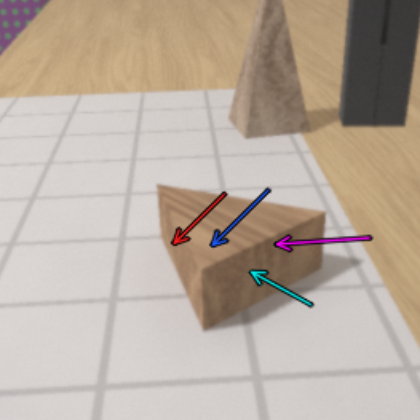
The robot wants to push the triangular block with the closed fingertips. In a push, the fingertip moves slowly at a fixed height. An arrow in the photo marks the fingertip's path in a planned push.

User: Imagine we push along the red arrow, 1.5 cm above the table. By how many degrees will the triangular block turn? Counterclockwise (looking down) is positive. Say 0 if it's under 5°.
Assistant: 45
